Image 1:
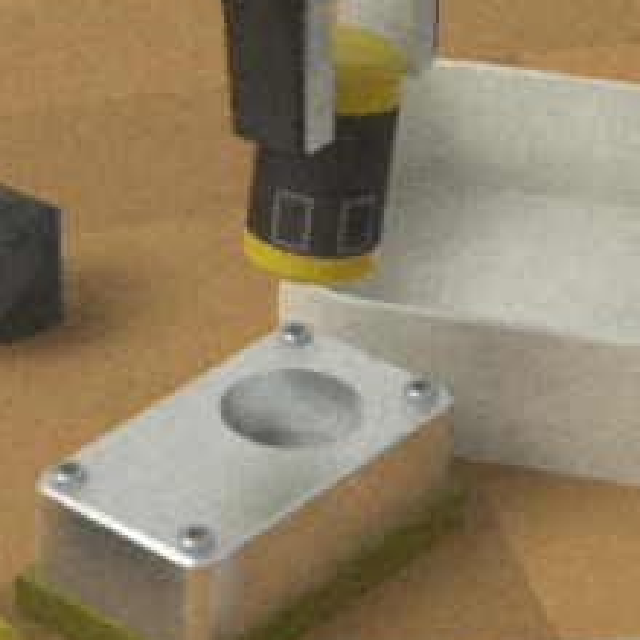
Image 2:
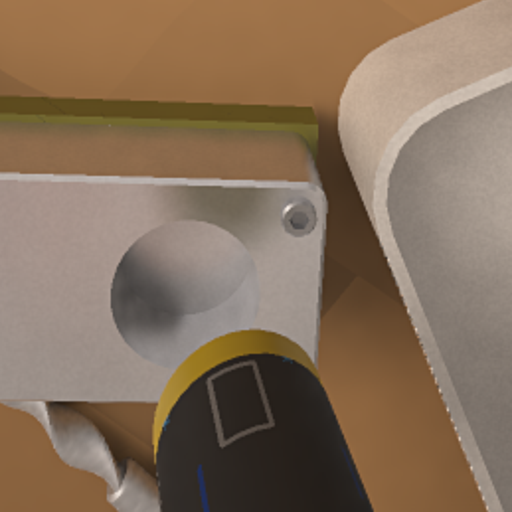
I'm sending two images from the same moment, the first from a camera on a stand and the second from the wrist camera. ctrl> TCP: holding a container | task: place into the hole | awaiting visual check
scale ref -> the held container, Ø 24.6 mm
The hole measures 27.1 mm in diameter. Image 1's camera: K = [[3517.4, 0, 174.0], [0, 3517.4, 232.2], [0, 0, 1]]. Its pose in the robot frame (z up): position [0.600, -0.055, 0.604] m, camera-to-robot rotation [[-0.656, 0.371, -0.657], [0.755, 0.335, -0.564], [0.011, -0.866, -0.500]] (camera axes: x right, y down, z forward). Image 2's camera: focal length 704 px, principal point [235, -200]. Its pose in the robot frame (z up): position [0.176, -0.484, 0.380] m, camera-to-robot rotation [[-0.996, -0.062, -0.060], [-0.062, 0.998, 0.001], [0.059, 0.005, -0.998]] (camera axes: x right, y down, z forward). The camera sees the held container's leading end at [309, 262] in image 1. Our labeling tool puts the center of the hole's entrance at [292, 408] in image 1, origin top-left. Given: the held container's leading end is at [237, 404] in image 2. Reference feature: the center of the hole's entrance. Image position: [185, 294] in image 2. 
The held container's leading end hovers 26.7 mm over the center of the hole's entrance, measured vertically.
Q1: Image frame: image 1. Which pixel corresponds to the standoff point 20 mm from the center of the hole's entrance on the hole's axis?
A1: [295, 315]
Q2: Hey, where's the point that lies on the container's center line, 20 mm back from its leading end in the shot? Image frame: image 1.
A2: [322, 161]
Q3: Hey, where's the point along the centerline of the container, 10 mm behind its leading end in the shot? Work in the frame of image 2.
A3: [253, 470]
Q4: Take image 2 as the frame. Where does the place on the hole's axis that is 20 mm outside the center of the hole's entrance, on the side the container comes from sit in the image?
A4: [184, 387]
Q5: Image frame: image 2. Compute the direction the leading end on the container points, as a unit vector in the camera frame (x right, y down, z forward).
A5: [-0.21, -0.01, 0.98]
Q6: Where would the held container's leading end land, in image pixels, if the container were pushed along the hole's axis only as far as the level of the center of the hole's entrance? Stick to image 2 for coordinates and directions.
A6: [228, 278]
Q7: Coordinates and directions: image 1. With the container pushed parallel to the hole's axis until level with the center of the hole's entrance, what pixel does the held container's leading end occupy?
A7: [305, 386]
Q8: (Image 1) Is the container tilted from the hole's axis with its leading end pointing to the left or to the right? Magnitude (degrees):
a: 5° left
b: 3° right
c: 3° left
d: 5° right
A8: a
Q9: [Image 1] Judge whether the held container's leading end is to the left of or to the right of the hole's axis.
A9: Right
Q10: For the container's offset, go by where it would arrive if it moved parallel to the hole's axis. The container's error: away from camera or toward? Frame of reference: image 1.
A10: Away from the camera.
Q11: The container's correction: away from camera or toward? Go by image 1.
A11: Toward the camera.
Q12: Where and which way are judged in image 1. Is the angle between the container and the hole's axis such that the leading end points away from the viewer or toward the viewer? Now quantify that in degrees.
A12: 7° toward
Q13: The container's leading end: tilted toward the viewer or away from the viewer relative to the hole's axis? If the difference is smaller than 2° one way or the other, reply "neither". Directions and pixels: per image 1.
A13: Toward
